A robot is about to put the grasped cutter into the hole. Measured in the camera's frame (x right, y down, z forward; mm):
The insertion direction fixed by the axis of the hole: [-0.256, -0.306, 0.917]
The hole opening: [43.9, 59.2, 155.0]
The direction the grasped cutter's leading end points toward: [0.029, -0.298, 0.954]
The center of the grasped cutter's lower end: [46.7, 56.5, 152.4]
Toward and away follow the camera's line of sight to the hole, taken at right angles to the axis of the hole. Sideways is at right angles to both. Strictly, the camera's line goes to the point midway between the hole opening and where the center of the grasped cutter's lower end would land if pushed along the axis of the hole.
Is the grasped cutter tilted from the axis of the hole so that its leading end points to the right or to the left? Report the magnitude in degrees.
13° right
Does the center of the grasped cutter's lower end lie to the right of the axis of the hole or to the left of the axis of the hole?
right
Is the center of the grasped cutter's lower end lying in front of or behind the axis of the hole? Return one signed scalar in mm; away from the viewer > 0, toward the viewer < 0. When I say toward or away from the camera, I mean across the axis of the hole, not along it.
-1.4
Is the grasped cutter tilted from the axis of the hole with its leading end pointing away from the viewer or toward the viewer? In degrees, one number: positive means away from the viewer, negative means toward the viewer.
11
